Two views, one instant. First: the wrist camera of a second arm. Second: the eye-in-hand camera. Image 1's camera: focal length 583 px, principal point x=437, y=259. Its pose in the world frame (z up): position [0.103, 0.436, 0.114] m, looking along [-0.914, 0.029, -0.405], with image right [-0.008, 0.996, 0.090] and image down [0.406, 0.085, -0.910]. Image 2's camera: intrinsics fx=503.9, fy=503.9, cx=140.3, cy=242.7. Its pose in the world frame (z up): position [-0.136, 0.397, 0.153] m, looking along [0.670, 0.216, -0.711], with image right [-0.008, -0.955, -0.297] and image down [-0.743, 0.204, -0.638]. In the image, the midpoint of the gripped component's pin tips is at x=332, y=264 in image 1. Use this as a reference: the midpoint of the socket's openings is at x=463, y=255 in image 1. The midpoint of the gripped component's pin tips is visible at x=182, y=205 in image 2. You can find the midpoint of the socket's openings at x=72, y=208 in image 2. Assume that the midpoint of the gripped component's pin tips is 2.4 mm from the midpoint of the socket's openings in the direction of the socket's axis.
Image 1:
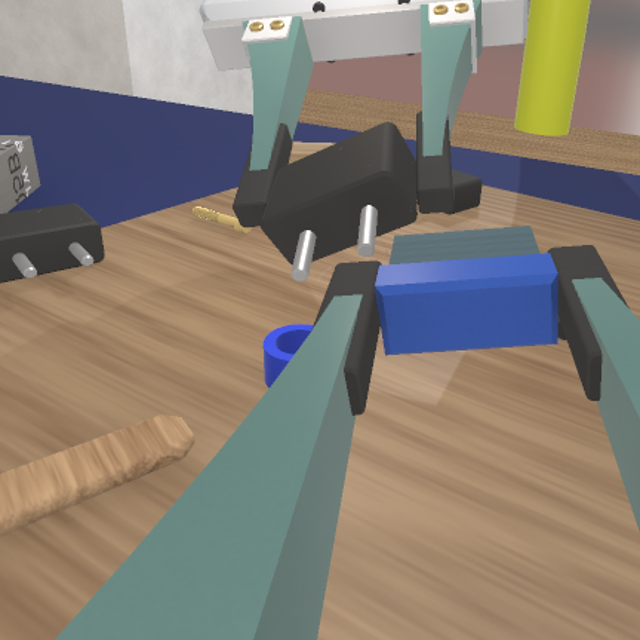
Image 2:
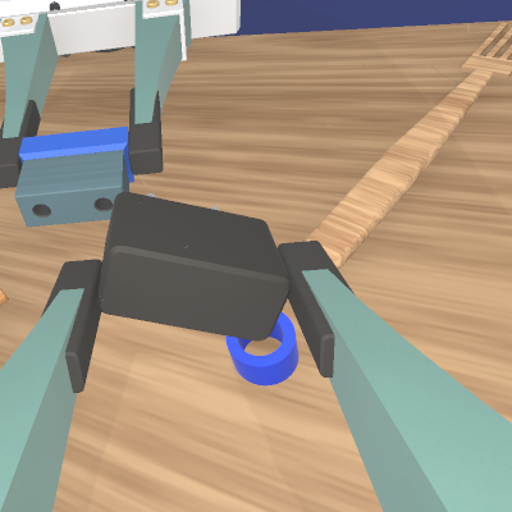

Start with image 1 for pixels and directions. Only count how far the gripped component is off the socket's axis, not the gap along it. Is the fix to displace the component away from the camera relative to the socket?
No
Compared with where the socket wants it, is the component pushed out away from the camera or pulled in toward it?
Pushed out
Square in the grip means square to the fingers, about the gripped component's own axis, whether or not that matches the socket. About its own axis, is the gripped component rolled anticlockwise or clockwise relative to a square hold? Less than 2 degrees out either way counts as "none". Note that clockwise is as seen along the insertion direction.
clockwise
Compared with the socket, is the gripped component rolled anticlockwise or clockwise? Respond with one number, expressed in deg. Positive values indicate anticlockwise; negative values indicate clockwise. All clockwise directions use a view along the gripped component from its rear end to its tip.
-20
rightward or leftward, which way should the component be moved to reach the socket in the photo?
rightward
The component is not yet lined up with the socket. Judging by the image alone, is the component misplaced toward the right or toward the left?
Toward the left
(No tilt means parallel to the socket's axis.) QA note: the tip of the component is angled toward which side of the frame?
Right
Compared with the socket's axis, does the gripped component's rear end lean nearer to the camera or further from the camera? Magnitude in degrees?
nearer, 14 degrees
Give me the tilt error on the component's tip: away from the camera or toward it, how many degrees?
Away from the camera, 14°
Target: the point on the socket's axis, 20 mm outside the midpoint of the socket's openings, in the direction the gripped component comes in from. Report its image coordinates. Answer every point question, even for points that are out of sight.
x=461, y=223
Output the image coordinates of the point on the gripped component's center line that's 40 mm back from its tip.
x=345, y=176
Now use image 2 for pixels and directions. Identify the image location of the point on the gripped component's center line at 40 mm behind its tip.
x=191, y=286
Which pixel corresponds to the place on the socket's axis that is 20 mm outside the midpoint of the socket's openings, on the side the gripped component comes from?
x=65, y=257
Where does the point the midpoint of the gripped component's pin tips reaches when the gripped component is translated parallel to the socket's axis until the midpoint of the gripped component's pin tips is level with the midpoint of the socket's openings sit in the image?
x=181, y=200
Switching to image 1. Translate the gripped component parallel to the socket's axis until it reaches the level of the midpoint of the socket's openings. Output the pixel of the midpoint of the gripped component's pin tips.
x=330, y=268
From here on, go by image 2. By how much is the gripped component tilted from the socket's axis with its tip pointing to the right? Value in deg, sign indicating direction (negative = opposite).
1
